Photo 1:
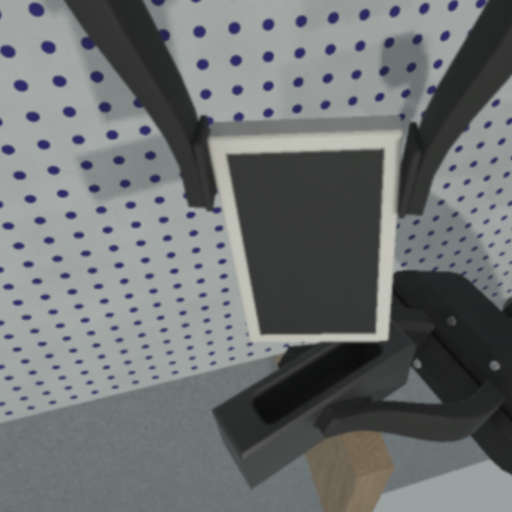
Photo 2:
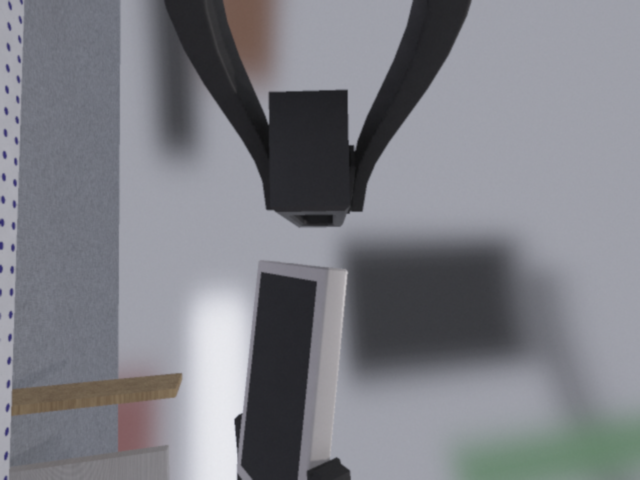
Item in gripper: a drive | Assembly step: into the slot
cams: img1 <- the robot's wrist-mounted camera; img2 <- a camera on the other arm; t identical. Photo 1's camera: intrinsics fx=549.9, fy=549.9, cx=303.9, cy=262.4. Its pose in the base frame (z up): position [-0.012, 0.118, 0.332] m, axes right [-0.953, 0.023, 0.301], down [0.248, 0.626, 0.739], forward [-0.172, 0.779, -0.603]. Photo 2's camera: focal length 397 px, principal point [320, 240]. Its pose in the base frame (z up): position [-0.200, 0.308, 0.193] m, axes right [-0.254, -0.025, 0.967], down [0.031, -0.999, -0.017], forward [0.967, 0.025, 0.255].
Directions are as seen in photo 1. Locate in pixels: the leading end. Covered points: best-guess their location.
[318, 332]

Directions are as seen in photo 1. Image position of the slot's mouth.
[318, 373]

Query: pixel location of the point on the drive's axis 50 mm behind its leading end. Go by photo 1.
[311, 237]

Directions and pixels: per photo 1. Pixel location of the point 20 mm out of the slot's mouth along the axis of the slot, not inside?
[318, 348]

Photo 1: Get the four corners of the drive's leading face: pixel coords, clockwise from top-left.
[253, 325], [384, 323], [386, 340], [251, 341]

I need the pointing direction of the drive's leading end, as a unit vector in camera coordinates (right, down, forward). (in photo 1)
[0.06, 0.71, 0.70]

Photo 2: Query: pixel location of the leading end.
[297, 263]

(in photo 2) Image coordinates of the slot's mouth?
[315, 221]

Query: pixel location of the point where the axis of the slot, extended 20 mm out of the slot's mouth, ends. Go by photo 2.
[316, 270]

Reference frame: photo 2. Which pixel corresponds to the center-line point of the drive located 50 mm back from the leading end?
[284, 393]

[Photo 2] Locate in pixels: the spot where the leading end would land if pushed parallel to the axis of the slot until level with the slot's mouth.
[297, 220]

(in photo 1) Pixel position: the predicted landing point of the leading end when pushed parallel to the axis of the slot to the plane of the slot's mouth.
[318, 354]

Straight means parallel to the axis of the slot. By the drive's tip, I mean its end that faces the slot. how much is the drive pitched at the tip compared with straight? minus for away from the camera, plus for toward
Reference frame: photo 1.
+6.4°

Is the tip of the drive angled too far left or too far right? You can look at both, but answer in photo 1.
Too far right

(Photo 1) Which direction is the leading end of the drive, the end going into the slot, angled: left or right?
right

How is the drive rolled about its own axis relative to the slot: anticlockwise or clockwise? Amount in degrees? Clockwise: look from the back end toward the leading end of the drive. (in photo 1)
Clockwise, 35.8 degrees

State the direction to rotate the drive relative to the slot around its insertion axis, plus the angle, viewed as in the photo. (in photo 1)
counterclockwise, 35.8°

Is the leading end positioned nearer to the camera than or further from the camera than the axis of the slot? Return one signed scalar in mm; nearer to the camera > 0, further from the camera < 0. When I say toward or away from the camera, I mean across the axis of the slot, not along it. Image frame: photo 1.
-8.7

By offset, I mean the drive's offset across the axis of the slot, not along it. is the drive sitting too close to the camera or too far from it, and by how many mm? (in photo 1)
too far from the camera, 8.7 mm

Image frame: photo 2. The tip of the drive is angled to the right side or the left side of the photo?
It is angled to the right side.
